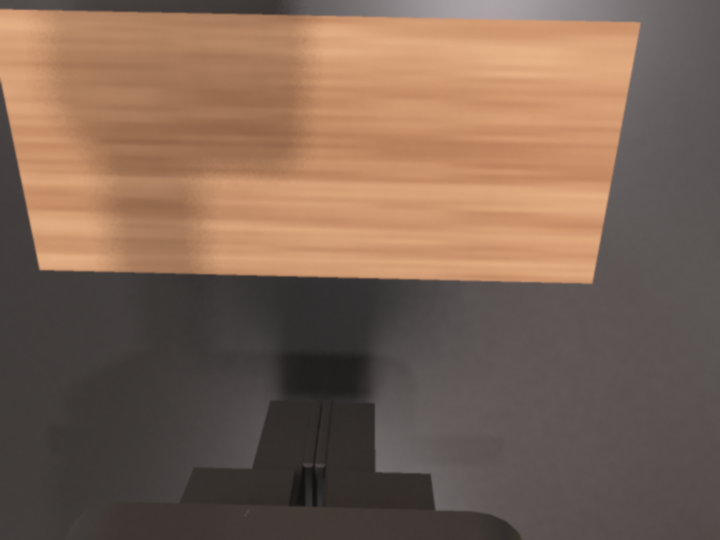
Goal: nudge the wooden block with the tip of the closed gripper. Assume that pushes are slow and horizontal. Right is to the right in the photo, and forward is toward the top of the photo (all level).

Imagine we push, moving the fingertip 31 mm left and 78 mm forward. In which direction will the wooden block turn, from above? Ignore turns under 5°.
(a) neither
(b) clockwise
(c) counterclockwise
b
